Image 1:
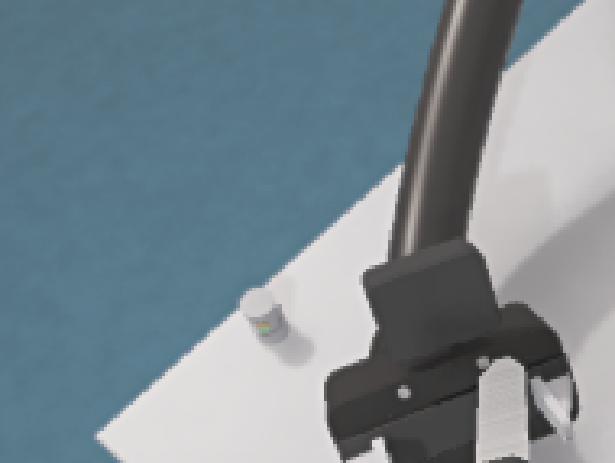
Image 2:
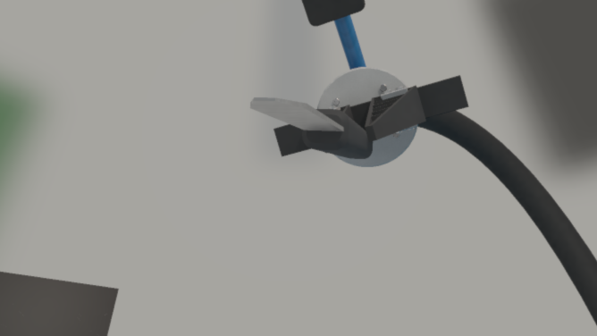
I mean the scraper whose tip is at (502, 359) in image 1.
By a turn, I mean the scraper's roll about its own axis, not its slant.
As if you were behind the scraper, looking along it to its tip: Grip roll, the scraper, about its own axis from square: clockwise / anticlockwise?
anticlockwise
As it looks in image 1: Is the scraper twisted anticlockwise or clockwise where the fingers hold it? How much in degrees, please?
17° anticlockwise
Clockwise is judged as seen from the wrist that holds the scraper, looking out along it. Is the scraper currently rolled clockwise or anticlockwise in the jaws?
anticlockwise
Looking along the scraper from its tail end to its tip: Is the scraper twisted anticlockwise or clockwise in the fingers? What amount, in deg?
17° anticlockwise
